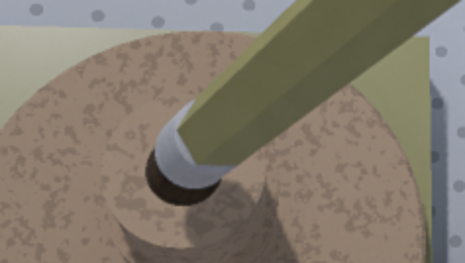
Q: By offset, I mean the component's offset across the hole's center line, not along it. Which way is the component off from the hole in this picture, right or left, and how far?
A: Right, 1.6 mm
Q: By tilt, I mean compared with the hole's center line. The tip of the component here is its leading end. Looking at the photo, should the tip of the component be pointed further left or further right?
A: It should be pointed further right.
